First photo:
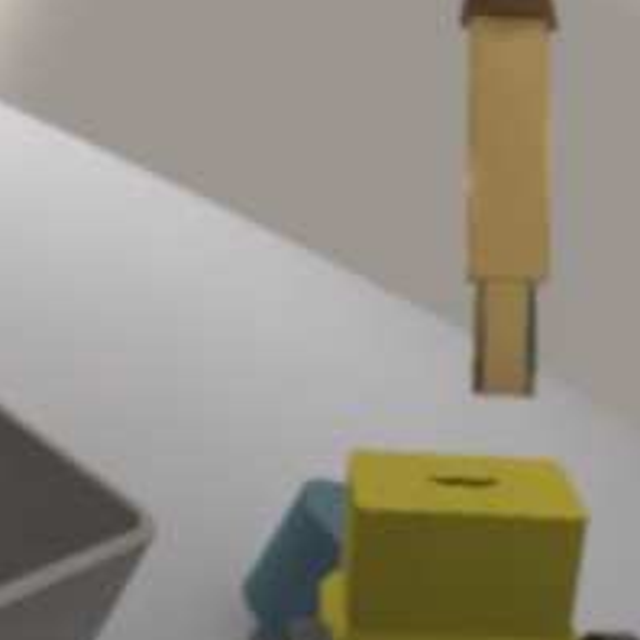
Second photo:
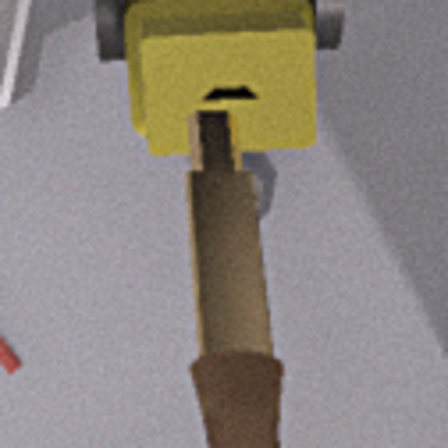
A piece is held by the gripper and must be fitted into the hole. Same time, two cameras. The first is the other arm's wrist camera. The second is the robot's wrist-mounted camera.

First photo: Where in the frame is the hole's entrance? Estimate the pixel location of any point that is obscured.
[464, 482]

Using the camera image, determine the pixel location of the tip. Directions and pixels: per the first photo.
[504, 395]

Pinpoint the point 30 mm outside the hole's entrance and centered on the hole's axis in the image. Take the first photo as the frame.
[501, 83]

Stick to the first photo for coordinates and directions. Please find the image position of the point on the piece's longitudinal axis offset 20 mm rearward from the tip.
[508, 143]

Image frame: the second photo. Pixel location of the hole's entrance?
[230, 93]

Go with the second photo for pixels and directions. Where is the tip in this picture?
[212, 113]

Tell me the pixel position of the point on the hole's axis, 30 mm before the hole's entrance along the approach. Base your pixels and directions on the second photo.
[259, 184]

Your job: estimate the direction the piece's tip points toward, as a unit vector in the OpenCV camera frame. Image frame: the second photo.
[-0.02, -0.86, 0.51]

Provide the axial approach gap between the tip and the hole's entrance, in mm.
7.1

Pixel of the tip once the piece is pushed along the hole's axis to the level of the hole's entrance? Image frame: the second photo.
[207, 94]

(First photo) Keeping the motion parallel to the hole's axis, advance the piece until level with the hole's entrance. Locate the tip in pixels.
[494, 483]

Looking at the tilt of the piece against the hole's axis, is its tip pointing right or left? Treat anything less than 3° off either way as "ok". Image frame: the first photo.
Right

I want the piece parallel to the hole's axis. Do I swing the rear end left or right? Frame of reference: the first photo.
Right

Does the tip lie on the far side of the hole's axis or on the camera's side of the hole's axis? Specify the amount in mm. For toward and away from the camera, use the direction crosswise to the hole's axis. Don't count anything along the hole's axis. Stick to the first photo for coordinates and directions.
0.4 mm to the far side

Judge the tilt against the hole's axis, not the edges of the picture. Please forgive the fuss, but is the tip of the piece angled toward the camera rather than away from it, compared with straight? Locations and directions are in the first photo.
Yes

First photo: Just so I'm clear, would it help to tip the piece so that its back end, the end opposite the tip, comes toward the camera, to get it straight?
Yes

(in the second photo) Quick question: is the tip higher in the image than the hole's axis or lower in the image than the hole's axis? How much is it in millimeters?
0.2 mm lower

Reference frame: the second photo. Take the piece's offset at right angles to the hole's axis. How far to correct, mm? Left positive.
-2.3 mm

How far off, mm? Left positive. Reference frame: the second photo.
2.3 mm

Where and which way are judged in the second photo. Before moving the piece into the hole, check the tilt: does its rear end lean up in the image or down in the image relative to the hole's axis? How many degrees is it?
28° down

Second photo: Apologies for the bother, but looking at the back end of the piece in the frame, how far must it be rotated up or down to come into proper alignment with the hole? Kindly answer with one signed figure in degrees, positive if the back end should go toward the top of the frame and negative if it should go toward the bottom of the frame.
+28°
